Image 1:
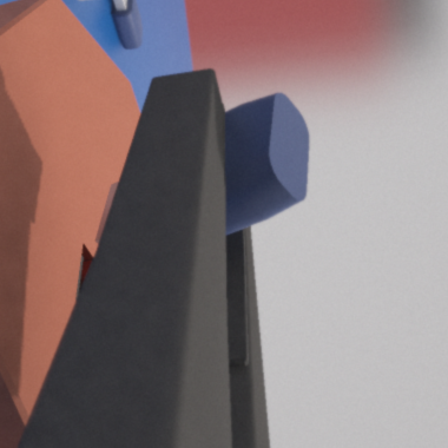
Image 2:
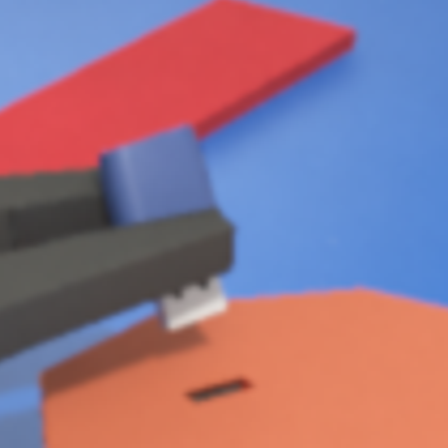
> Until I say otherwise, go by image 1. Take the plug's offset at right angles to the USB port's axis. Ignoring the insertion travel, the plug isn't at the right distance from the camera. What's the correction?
Move it farther from the camera.

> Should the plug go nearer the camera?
No

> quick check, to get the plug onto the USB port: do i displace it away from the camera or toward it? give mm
away from the camera, 7.7 mm

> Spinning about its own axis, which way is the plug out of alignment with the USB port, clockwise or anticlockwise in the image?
It's out clockwise.

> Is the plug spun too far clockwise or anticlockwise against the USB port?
clockwise

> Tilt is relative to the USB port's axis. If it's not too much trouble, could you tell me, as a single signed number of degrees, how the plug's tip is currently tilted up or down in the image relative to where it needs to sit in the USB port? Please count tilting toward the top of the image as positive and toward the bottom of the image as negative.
-8°

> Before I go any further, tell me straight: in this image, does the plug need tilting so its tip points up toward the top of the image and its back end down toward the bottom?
Yes

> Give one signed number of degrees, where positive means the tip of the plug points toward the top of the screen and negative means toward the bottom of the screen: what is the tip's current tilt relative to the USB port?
-8

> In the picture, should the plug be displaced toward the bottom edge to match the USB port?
Yes

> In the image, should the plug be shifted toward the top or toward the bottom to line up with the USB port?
Toward the bottom

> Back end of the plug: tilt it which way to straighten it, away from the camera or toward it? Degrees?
Away from the camera, 19°

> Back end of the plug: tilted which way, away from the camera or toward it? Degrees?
Toward the camera, 19°

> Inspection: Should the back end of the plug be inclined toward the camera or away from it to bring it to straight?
The back end should be inclined 19° away from the camera.
